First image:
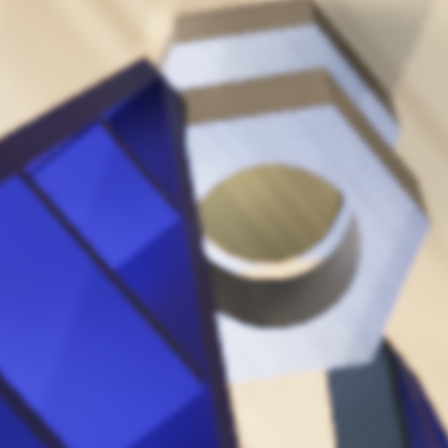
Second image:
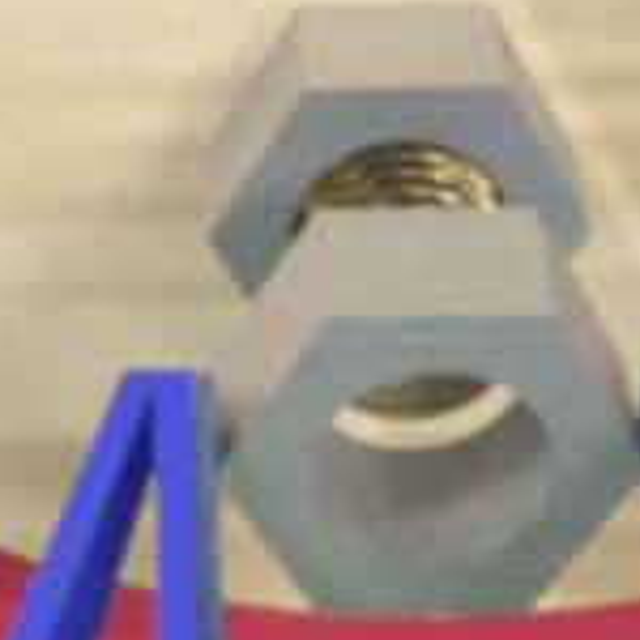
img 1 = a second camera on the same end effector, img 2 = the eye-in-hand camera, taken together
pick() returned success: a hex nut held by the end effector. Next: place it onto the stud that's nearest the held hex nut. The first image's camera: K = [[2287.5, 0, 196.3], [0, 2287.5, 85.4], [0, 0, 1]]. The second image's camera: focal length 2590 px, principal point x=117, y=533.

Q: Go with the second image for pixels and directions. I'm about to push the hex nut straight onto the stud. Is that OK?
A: Yes. It's lined up and straight, so push it straight on.
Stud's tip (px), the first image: x=266, y=194
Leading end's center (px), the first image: x=268, y=199
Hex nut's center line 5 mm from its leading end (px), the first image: x=271, y=226
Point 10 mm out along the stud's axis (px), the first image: x=271, y=251
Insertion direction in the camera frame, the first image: [0.00, -0.28, 0.96]
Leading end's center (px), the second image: x=415, y=356
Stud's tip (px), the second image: x=413, y=339
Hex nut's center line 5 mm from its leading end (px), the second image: x=424, y=423
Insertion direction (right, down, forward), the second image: [0.01, -0.63, 0.78]
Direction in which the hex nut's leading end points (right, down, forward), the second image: [0.01, -0.63, 0.78]
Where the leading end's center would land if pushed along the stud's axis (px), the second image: x=413, y=342
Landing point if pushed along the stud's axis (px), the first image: x=268, y=193
